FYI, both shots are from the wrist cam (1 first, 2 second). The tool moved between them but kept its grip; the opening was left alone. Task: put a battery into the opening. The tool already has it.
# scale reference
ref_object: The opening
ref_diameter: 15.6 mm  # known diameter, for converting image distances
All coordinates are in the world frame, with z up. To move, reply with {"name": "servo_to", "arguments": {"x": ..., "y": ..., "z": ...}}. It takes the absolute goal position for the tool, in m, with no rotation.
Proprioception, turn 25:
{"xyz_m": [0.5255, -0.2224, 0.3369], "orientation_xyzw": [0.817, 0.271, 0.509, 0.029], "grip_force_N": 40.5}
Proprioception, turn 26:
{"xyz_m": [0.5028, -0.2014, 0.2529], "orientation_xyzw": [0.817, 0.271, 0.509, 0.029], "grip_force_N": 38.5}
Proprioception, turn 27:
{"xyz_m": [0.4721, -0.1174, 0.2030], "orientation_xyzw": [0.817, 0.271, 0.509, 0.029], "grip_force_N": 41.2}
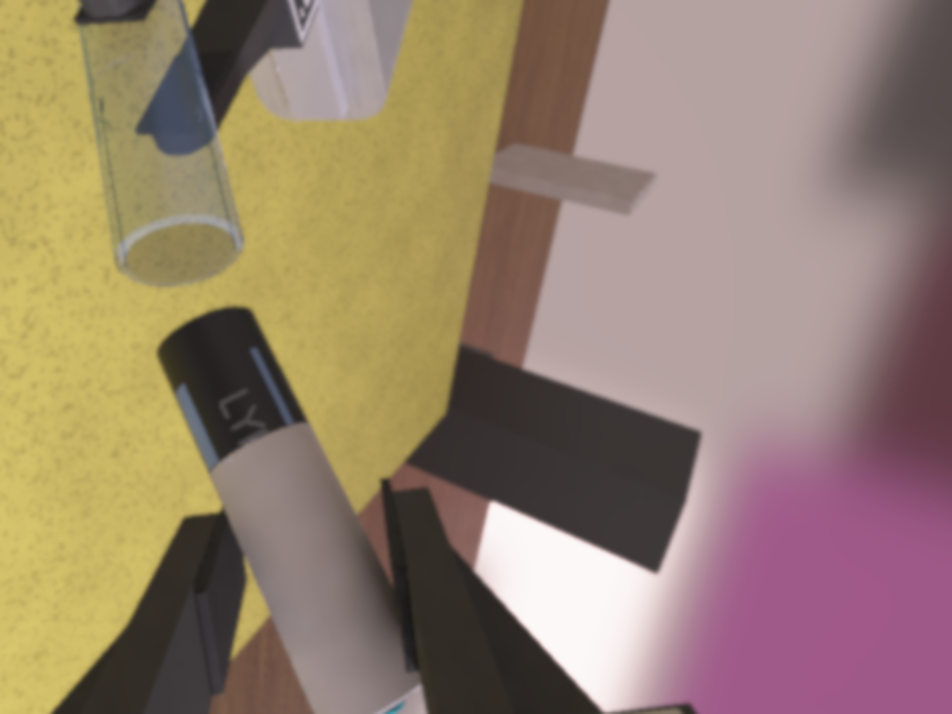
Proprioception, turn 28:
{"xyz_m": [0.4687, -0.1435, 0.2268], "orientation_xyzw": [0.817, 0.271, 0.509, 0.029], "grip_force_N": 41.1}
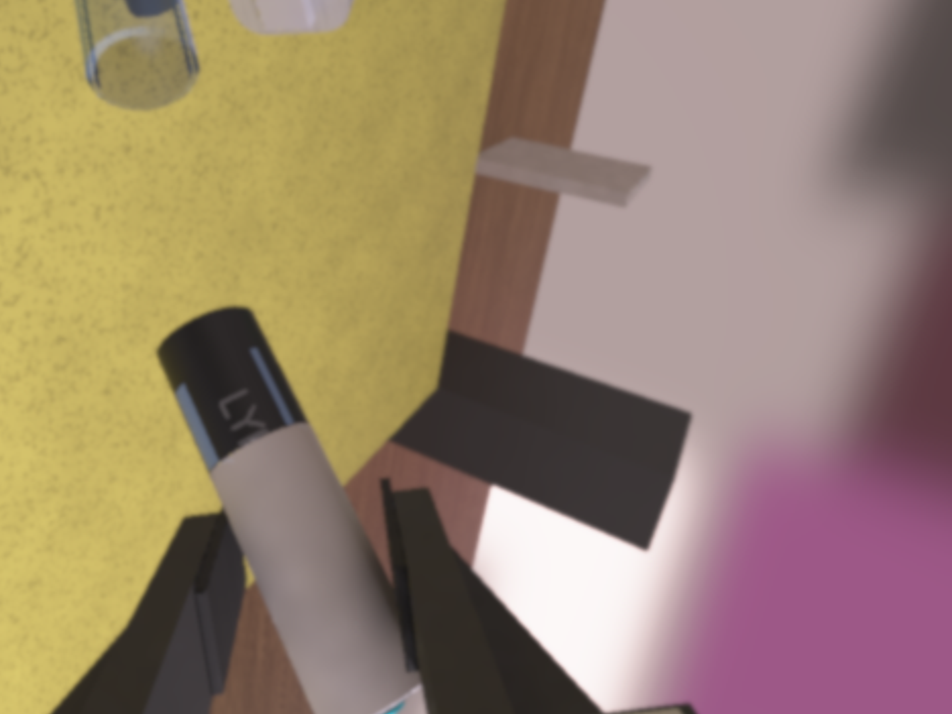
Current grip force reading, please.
41.1 N

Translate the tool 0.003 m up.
{"name": "servo_to", "arguments": {"x": 0.4687, "y": -0.1435, "z": 0.2298}}
